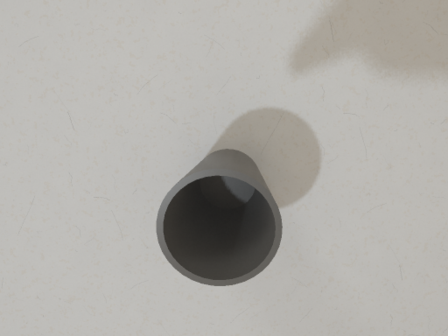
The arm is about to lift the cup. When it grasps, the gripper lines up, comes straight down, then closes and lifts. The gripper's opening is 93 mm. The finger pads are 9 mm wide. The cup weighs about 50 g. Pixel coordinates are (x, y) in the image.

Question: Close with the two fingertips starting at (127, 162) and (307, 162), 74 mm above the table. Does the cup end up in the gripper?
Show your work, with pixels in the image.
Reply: Way in: clear.
The fingers overlap it by 13 mm from their tips.
They meet a corner or a slope.
That's too steep for friction to hold.
Answer: No
